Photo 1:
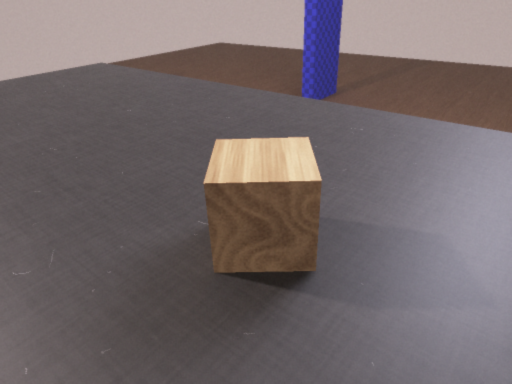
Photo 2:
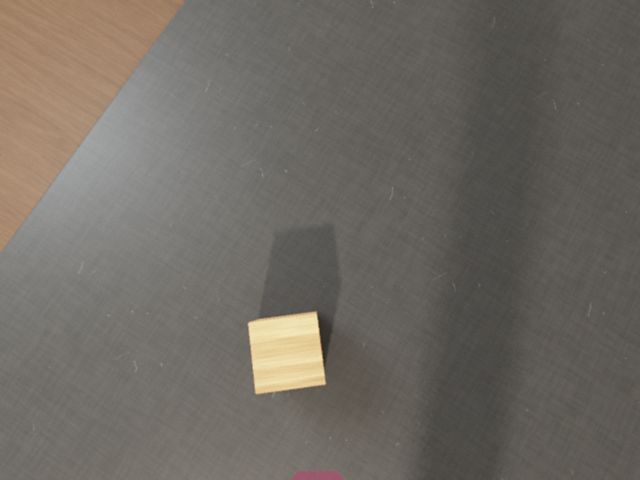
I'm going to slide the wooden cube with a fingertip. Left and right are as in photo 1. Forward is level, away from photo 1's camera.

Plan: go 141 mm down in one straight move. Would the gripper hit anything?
No.
